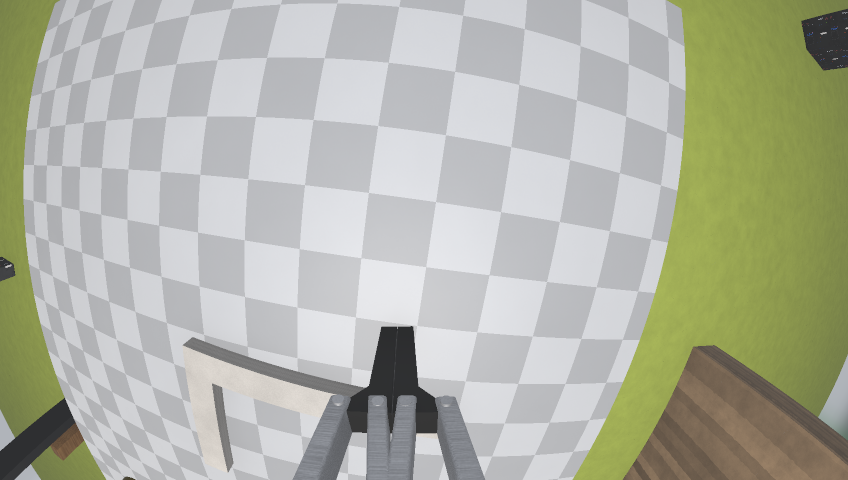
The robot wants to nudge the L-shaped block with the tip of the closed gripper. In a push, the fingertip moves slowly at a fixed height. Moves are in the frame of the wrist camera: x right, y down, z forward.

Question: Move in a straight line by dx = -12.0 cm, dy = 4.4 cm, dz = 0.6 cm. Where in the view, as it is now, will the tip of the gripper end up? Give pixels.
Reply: (214, 386)

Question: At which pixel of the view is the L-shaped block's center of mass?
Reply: (269, 408)

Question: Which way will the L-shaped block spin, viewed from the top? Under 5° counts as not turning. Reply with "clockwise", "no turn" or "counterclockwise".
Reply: counterclockwise

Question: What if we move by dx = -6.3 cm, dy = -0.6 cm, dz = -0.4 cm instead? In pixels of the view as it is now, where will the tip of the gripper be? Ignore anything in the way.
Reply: (278, 322)
